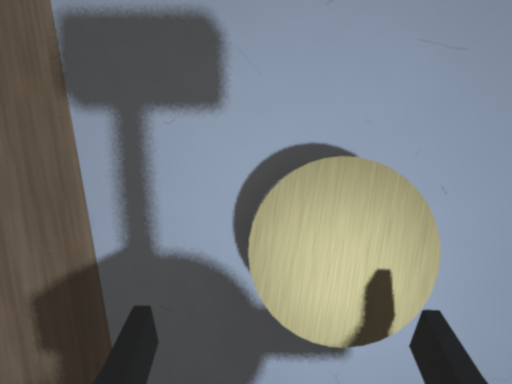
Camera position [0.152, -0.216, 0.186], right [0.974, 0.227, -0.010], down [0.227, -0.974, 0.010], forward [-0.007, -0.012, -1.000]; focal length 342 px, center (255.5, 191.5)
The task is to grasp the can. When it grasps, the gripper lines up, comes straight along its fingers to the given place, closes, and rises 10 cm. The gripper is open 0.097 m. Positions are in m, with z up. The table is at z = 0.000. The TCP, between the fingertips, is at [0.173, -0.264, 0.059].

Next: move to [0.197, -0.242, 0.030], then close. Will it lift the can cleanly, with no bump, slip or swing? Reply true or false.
true

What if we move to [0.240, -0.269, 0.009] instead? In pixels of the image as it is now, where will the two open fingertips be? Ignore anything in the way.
[308, 325] and [496, 328]

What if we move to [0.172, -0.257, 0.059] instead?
[156, 304] and [417, 308]

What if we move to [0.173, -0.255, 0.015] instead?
[185, 272] and [379, 275]

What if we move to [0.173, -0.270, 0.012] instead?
[180, 299] and [370, 301]

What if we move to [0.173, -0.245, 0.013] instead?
[191, 251] and [382, 253]
